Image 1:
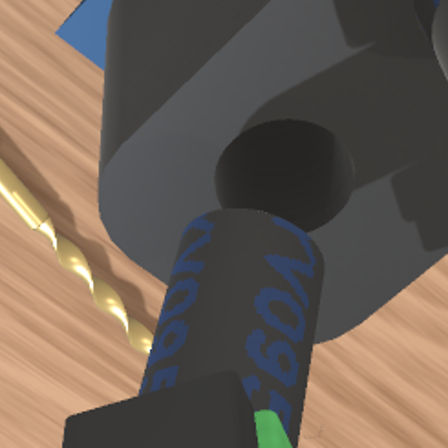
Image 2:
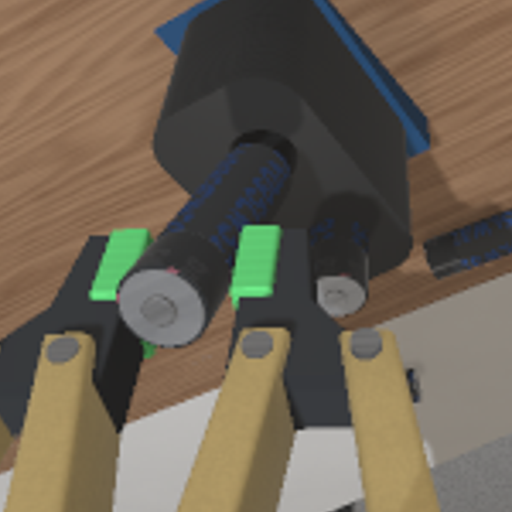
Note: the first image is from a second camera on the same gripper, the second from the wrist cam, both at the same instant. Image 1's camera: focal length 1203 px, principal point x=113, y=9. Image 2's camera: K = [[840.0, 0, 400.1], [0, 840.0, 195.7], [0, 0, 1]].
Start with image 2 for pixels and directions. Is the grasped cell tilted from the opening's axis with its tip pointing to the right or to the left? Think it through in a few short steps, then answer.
Tip at x=257, y=176
50 mm back along its center line: x=161, y=308
If it were straight, that would be at x=227, y=385
The difference has a component of 73.9 px to the left
At about 6.8 px/mm, that's 73.9 / 6.8 = 10.9 mm
Its tail end leans asin(10.9 / 50) = 13° that way, so its tip points to the right
So: right
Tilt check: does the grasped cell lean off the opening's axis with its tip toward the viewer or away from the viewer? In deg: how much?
15° away
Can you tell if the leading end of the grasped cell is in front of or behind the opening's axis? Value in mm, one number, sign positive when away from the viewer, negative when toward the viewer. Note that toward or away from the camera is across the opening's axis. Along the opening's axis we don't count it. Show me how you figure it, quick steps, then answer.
Image 2: tip at x=257, y=176, opening at x=263, y=157
Image 1: tip at x=252, y=254, opening at x=284, y=179
Let g be the gap along the axis, d the offset away from image 2's camera, and s the offset to the right in image 2
s ≈ -0.8 mm
In image 2 it looks 3.7 mm out along the axis: 0.64 g + 0.77 d = 3.7
In image 1 it looks -4.5 mm across the axis (right is positive): 1.0 d + 0.1 s = -4.5
Solving: g = 11.1 mm, d = -4.4 mm
So: -4.4
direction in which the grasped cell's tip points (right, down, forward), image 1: [0.25, -0.63, 0.73]
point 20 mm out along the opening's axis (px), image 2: x=254, y=222
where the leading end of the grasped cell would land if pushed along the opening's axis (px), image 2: x=262, y=141
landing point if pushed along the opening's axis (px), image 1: x=243, y=189
